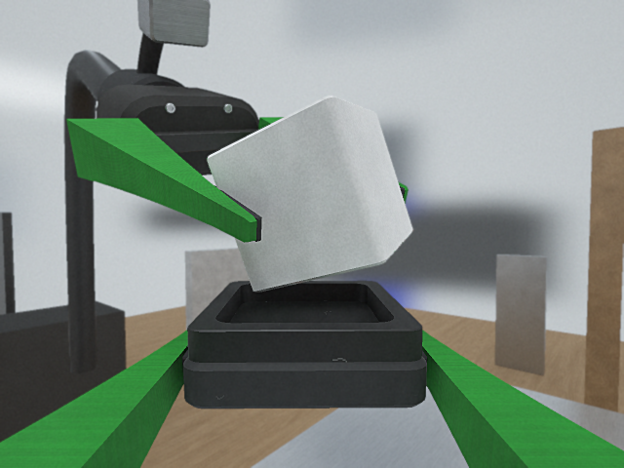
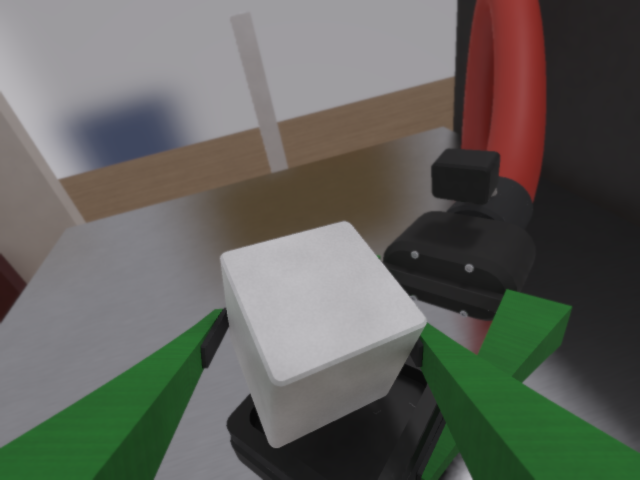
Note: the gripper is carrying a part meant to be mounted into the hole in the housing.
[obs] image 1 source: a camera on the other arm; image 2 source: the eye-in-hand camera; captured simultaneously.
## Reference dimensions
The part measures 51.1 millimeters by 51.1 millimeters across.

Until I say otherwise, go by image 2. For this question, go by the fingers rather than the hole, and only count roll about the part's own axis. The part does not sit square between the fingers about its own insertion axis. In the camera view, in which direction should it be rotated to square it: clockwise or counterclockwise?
Clockwise

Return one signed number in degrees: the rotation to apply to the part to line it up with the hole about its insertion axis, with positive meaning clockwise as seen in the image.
-28

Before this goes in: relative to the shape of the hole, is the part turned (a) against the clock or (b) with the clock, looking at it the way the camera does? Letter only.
b

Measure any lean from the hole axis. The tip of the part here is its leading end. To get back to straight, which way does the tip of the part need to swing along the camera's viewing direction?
Toward the camera

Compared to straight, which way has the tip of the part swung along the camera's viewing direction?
Away from the camera

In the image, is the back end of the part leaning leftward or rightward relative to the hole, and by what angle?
Rightward, 12°

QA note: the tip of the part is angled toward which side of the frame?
Left

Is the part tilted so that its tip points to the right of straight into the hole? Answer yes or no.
no

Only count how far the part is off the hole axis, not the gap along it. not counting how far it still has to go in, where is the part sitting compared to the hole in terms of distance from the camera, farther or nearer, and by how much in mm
farther, 9.0 mm

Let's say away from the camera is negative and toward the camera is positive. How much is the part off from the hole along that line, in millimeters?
-9.0 mm

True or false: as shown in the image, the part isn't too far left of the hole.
False

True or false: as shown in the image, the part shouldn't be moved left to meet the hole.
True
